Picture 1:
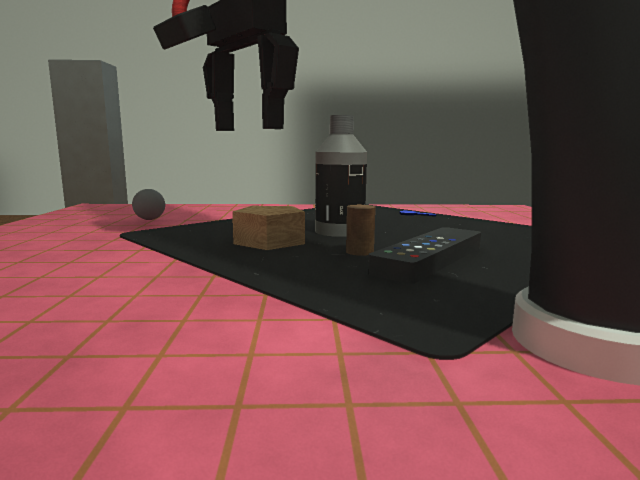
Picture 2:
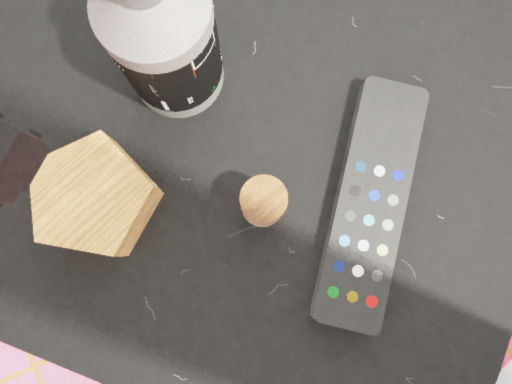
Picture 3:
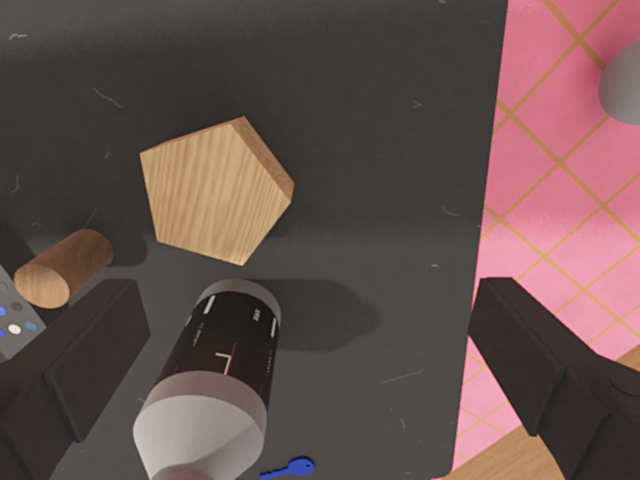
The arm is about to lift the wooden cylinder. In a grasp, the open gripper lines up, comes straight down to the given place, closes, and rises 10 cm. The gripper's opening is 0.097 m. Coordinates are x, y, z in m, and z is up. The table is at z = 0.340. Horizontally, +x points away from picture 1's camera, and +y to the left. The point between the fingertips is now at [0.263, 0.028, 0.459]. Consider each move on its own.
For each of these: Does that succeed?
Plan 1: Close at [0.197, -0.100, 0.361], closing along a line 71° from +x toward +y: No.
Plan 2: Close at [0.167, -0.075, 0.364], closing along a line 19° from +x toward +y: No.
